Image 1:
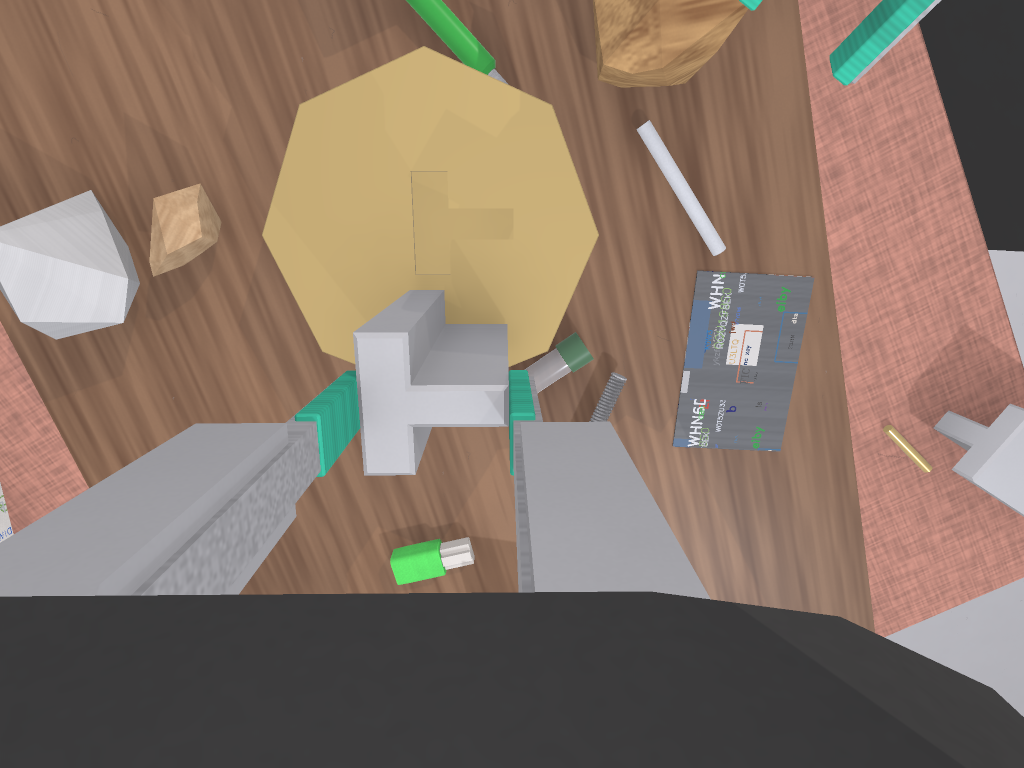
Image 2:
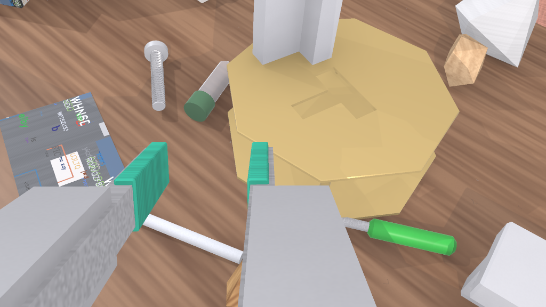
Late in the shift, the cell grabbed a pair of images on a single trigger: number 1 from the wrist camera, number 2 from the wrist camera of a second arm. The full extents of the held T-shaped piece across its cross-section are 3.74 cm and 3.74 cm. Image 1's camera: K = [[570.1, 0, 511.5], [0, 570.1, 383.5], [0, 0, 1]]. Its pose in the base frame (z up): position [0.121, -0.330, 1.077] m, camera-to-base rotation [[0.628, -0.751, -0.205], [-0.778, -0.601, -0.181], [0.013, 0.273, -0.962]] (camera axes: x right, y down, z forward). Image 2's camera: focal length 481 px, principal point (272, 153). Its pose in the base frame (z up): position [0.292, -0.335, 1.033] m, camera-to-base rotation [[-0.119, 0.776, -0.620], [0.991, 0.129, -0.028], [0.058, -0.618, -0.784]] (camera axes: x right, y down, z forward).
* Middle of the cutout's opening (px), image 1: (463, 224)
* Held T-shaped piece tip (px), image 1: (460, 337)
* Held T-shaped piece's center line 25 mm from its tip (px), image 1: (454, 351)
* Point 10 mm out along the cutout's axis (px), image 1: (461, 224)
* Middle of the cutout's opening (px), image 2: (326, 99)
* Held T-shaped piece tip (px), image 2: (285, 50)
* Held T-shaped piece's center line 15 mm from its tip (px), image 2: (287, 28)
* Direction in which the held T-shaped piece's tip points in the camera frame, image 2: [-0.06, 0.62, 0.78]
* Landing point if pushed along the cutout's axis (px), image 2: (285, 50)
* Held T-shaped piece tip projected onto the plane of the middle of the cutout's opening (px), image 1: (460, 336)
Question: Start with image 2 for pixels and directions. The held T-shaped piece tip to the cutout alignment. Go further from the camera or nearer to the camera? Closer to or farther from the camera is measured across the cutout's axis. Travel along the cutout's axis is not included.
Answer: Nearer
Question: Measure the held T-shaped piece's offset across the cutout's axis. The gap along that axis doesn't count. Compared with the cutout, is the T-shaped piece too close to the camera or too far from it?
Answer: Too far
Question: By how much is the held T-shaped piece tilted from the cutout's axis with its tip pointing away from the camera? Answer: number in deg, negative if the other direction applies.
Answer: 0
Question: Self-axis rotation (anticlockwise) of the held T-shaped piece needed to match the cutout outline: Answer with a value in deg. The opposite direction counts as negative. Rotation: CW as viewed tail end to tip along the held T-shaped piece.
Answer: 0
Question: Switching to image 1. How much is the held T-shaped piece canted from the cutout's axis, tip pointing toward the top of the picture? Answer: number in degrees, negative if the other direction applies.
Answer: 0
